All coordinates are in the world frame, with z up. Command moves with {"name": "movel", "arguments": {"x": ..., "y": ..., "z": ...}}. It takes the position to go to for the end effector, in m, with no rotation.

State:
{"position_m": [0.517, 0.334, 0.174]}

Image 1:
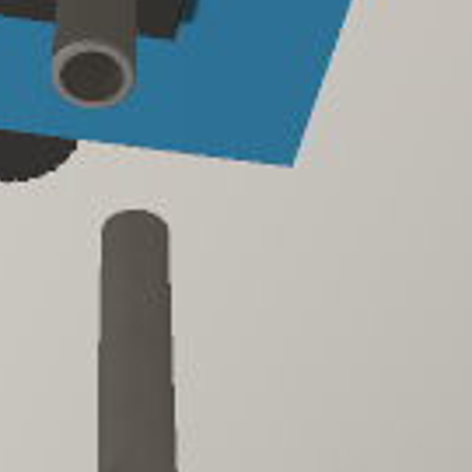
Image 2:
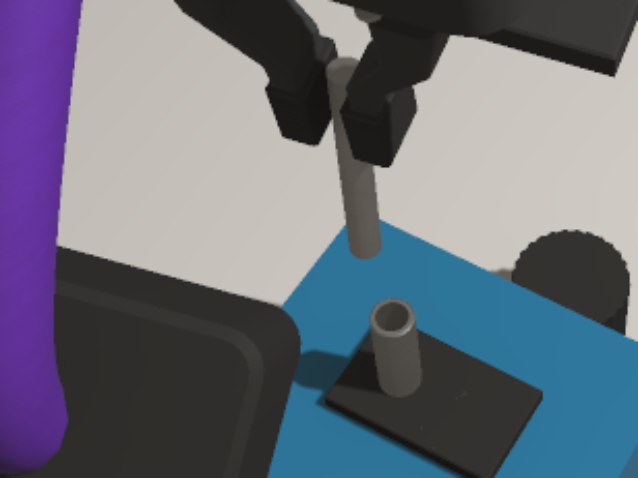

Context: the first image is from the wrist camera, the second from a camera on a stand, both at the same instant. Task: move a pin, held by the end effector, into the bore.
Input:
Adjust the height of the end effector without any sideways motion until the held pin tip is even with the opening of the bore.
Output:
{"name": "movel", "arguments": {"x": 0.517, "y": 0.334, "z": 0.150}}
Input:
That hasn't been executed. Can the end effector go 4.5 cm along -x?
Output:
{"name": "movel", "arguments": {"x": 0.472, "y": 0.334, "z": 0.174}}
